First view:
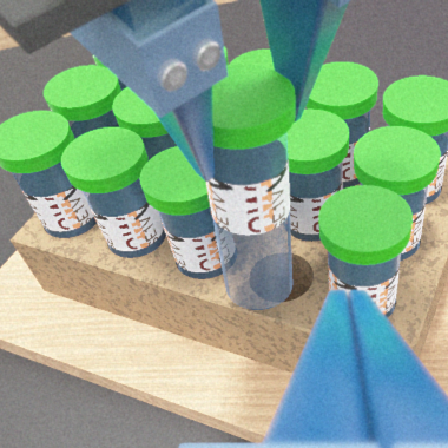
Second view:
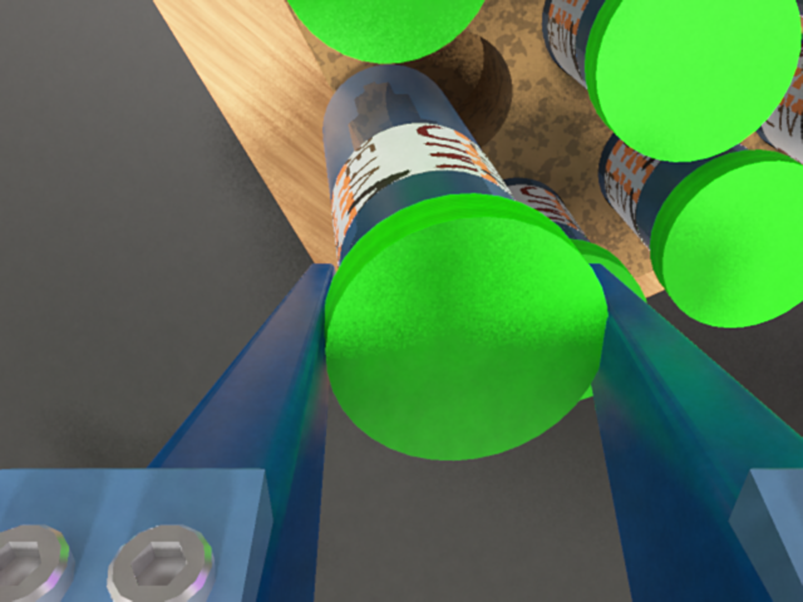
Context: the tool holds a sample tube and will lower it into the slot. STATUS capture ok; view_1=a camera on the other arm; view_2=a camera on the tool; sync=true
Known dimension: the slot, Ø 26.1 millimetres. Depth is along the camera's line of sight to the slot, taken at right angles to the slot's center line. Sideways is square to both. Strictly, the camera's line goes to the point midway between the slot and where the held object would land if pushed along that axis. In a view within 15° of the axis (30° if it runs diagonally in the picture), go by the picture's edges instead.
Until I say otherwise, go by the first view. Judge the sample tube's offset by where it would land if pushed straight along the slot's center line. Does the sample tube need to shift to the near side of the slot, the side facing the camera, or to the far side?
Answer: far
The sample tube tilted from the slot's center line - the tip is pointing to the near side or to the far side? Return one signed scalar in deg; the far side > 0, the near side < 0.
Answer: -0.8
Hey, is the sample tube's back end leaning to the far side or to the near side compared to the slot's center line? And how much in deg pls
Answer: 0.8° to the far side
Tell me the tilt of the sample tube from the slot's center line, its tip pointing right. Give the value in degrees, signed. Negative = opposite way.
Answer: -2.9
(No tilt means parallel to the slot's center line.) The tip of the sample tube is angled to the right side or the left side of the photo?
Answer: It is angled to the left side.
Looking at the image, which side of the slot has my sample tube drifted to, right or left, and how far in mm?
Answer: Left, 9.0 mm
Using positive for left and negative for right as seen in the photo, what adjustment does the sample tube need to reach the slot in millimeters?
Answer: -9.0 mm
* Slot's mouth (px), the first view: (281, 276)
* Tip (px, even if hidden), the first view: (259, 285)
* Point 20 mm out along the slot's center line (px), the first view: (276, 242)
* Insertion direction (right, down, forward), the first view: [0.05, 0.59, 0.81]
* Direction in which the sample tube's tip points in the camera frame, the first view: [0.01, 0.60, 0.80]
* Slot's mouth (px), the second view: (449, 96)
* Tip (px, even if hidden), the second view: (387, 129)
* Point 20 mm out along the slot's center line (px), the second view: (463, 122)
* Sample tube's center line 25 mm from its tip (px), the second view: (404, 174)
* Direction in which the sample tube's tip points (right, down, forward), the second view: [-0.12, -0.49, 0.86]
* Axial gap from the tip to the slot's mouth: 9.4 mm
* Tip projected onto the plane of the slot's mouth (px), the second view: (385, 117)
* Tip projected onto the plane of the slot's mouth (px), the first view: (262, 300)
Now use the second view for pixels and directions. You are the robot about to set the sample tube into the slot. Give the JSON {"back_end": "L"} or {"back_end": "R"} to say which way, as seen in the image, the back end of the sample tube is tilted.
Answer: {"back_end": "R"}
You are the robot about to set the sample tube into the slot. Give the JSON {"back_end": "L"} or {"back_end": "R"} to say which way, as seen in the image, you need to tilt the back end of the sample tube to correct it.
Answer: {"back_end": "L"}
